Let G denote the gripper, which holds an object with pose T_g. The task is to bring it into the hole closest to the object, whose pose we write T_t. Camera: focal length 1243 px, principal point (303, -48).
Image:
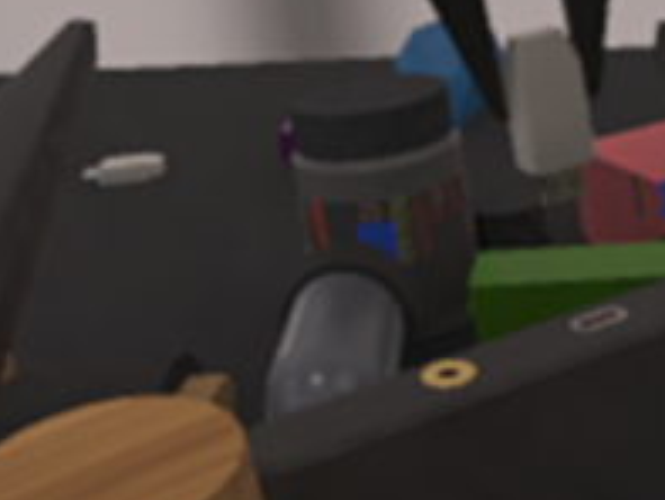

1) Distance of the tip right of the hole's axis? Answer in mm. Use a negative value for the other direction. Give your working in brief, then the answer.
Tip at (563, 200), hole at (598, 319)
Gap along the axis ≈ 24.1 mm
Pushed straight in, it lands at (581, 325)
Its miss has a component of 18.2 px left
Scale that way ≈ 5.47 px/mm
Offset = 18.2 / 5.47 = 3.3 mm
So: -3.3
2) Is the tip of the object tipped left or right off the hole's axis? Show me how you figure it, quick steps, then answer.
Tip at (563, 200)
30 mm back along its center line: (535, 42)
If it were straight, that would be at (540, 41)
The difference has a component of 5.1 px left
At about 5.61 px/mm, that's 5.1 / 5.61 = 0.9 mm
Its top leans asin(0.9 / 30) = 2° that way, so its tip points right
So: Right
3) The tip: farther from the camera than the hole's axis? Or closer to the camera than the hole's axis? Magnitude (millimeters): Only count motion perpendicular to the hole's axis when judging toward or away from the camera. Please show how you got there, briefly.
Tip at (563, 200), hole at (598, 319)
Gap along the axis ≈ 24.1 mm
Pushed straight in, it lands at (581, 325)
Its miss has a component of 4.9 px closer to the camera
Scale that way ≈ 2.29 px/mm
Offset = 4.9 / 2.29 = 2.1 mm
So: 2.1 mm closer
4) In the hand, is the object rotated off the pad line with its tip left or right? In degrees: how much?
3 degrees left
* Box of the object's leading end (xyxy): [542, 193, 584, 207]
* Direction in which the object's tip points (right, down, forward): [0.19, 0.97, 0.12]
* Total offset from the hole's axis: 3.9 mm
